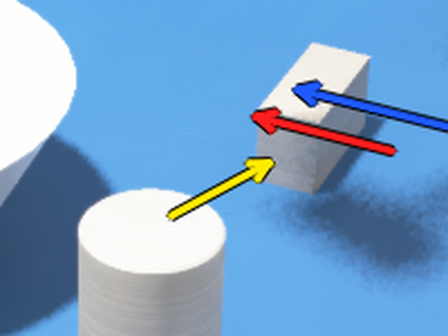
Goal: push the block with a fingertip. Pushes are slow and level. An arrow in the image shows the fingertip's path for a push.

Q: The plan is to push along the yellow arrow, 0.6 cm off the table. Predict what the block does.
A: It slides along with almost no turn.
